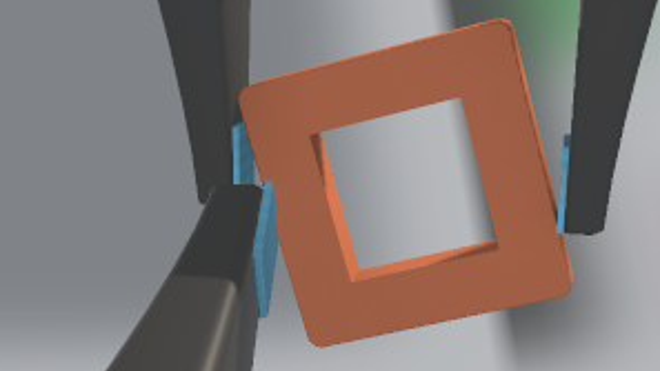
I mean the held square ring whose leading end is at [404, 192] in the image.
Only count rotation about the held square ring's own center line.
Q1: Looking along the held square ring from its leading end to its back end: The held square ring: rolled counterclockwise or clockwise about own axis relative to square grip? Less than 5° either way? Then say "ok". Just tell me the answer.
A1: counterclockwise
